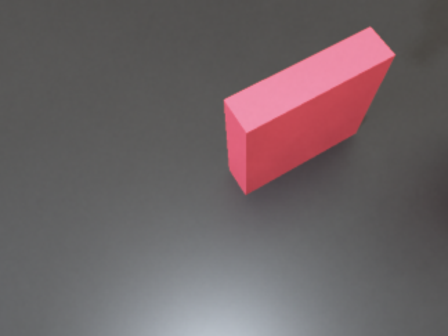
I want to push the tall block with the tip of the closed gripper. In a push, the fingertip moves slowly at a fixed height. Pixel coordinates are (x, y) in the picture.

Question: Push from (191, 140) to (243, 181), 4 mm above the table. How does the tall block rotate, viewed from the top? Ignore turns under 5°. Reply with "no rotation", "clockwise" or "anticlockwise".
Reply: anticlockwise
